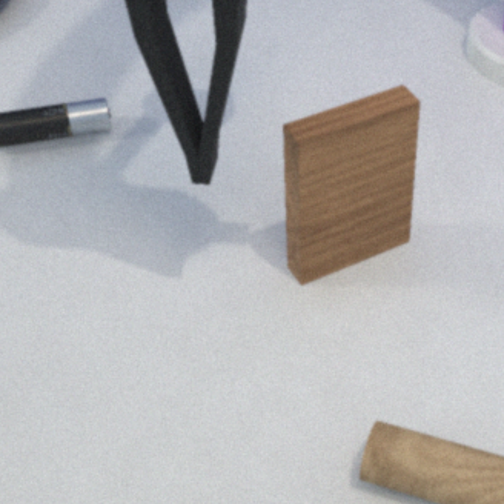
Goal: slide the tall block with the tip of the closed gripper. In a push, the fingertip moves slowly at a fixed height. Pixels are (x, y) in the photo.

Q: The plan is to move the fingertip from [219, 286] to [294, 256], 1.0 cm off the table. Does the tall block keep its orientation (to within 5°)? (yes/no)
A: yes
